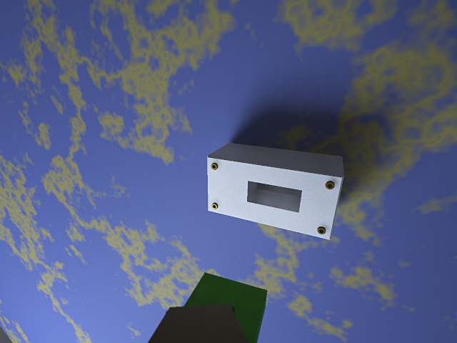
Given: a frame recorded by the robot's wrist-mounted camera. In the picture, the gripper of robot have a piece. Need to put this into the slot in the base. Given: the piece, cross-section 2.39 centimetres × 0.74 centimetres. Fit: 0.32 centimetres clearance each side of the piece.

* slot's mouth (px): (272, 196)
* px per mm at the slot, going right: 1.8
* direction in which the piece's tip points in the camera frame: [0.33, -0.28, 0.90]
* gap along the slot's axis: 57.7 mm
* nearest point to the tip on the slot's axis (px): (235, 265)
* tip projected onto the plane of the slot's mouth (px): (271, 212)
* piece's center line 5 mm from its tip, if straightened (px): (229, 298)
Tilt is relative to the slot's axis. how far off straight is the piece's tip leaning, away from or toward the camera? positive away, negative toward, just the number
+5°
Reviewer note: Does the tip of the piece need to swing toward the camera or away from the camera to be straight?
The tip needs to swing 5° toward the camera.
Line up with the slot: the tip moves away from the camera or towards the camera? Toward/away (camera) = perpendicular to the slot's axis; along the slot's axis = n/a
towards
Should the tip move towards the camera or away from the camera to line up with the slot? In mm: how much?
towards, 10.2 mm
